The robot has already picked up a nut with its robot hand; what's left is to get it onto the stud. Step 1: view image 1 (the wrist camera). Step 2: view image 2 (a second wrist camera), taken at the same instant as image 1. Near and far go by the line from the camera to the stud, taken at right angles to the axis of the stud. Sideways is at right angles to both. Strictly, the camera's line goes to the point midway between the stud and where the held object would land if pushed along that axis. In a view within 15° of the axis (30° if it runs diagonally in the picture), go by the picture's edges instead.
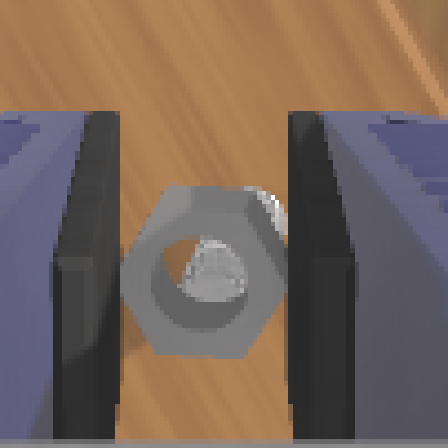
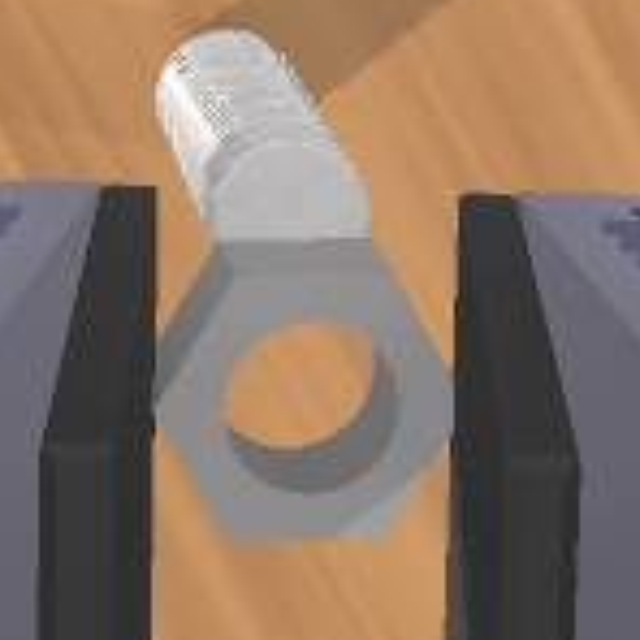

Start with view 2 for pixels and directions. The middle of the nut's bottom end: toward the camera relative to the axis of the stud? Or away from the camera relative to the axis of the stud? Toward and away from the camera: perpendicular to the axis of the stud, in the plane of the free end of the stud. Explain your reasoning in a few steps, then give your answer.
View 2: leading end at (290, 365), stud at (289, 217)
View 1: leading end at (211, 256), stud at (213, 318)
Let g be the gap along the axis, d the offset away from view 2's camera, and s the offset to the right in view 2
s ≈ -2.4 mm
In view 2 it looks 4.7 mm out along the axis: 0.29 g + 0.96 d + 0.03 s = 4.7
In view 1 it looks -3.6 mm out along the axis: 0.38 g - 0.65 d + 0.66 s = -3.6
Solving: g = 2.1 mm, d = 4.3 mm
Answer: away
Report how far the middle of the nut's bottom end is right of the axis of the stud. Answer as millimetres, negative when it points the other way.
-2.4
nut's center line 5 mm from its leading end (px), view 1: (199, 283)
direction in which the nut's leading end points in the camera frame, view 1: [0.15, -0.19, 0.97]
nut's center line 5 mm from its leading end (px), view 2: (311, 407)
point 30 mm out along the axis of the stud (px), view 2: (437, 496)
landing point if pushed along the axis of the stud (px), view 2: (282, 348)
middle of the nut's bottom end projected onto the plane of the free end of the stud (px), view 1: (215, 246)
